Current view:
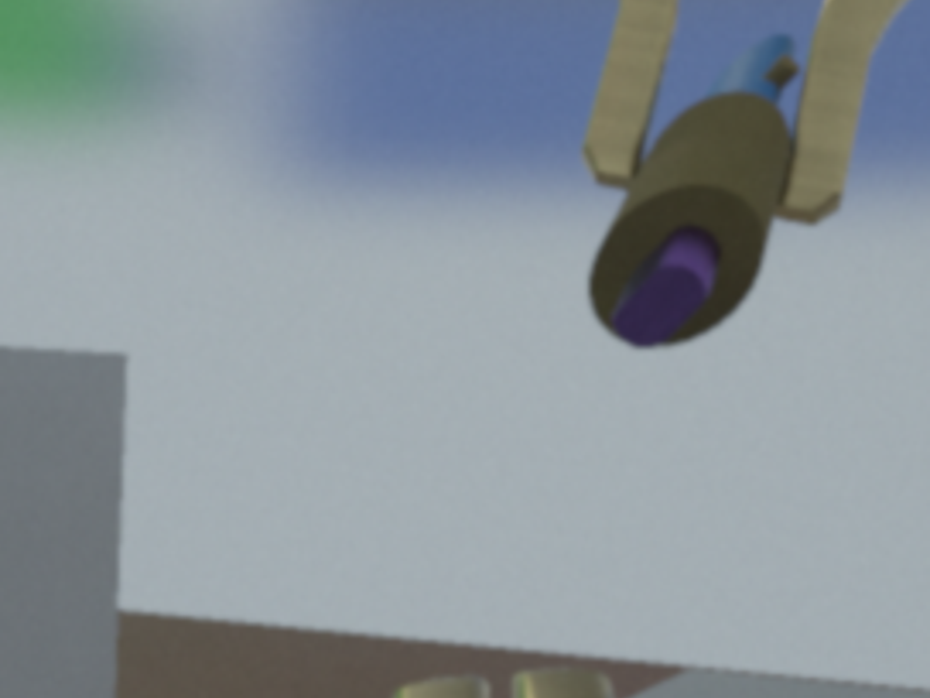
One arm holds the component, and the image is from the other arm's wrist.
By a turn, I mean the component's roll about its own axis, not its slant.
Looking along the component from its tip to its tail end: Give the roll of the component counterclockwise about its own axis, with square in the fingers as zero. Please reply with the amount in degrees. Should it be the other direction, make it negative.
-30
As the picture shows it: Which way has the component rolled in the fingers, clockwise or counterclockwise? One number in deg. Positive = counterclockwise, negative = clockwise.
-30
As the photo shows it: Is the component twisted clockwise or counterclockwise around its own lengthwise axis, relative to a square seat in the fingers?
Clockwise
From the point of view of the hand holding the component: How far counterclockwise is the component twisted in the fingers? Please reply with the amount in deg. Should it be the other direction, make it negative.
+30
